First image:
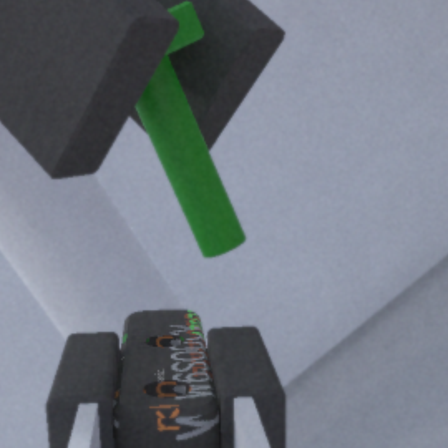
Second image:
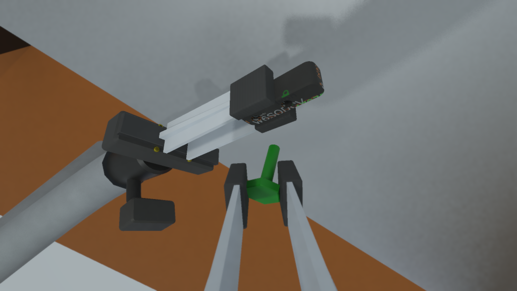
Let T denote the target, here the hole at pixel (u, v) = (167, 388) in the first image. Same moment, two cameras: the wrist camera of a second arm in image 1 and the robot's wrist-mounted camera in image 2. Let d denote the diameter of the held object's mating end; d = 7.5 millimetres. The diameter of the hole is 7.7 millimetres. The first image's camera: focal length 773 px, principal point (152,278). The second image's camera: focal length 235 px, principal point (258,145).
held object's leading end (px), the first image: (224,247)
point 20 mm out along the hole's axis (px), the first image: (162,264)
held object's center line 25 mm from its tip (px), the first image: (159,100)
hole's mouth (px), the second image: (256,118)
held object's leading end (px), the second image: (274,148)
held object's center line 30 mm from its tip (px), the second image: (264,186)
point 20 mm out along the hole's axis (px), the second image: (257,144)
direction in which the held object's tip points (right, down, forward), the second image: [0.23, -0.74, 0.63]
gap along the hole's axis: 21.1 mm
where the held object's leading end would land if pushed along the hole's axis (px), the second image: (272,120)
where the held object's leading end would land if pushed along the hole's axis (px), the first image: (227,372)
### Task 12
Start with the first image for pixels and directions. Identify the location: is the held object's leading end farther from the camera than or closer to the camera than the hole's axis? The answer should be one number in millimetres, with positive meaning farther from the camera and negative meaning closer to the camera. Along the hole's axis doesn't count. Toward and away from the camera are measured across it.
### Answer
6.5
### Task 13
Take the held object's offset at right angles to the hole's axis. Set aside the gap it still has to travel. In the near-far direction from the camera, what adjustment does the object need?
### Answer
Move it nearer the camera.
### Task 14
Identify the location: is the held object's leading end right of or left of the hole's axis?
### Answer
right
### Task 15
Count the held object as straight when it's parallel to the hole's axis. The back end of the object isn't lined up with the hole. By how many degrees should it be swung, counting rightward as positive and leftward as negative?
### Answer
+22°
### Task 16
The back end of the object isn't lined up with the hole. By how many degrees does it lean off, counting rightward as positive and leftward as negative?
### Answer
-22°
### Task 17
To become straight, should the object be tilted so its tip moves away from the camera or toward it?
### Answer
It should be tilted so its tip moves toward the camera.
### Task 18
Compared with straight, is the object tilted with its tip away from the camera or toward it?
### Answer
It's tilted with its tip away from the camera.
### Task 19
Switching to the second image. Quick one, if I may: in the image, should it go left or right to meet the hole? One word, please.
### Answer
left
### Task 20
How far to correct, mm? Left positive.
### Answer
10.8 mm
